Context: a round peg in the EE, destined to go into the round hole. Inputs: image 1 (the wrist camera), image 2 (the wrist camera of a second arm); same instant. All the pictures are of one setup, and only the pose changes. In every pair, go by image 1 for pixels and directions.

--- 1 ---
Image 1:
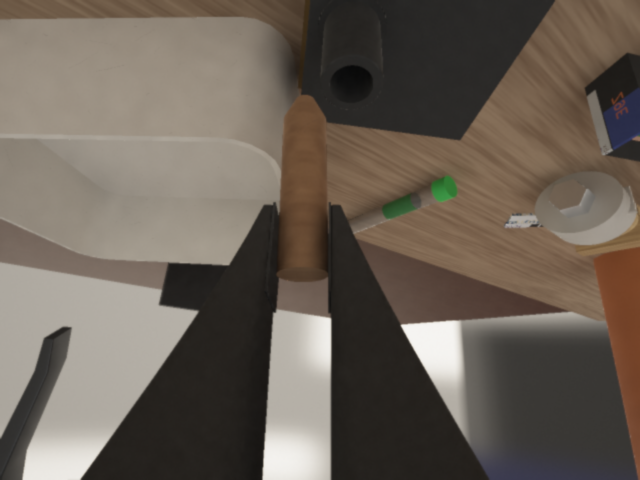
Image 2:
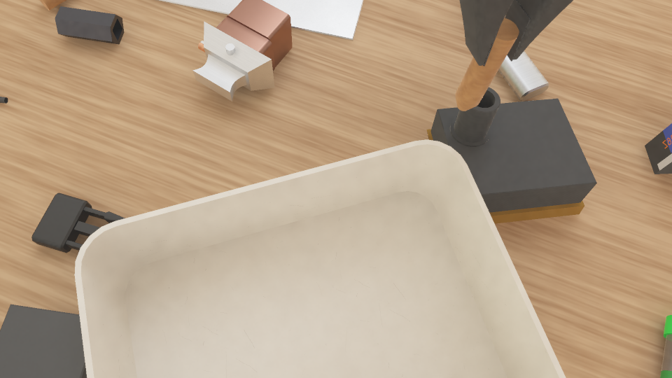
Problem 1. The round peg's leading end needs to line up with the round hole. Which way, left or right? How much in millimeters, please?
right, 13 mm
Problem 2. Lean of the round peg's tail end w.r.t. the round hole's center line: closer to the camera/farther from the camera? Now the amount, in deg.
farther, 5 deg
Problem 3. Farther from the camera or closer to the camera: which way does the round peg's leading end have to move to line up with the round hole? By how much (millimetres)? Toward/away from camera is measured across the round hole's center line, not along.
closer, 5 mm
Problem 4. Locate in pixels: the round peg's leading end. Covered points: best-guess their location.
(305, 102)
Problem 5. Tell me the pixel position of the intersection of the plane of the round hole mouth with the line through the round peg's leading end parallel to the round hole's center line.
(305, 96)
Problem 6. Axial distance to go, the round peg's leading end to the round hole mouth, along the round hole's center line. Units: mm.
3 mm

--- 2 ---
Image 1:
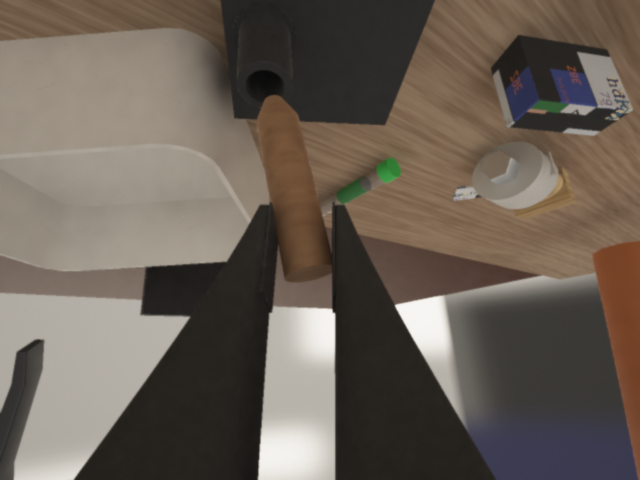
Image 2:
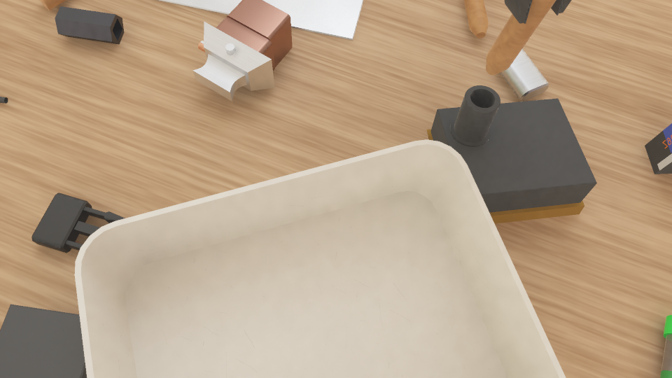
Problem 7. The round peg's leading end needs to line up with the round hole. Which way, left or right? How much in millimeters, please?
left, 3 mm
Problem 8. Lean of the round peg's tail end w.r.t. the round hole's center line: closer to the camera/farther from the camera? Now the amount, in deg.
farther, 4 deg
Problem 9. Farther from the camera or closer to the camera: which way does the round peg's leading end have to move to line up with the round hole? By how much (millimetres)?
farther, 6 mm
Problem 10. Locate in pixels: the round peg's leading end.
(273, 102)
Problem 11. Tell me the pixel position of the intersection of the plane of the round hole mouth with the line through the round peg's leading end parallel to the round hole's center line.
(273, 71)
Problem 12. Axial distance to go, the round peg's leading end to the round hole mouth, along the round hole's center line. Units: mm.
14 mm
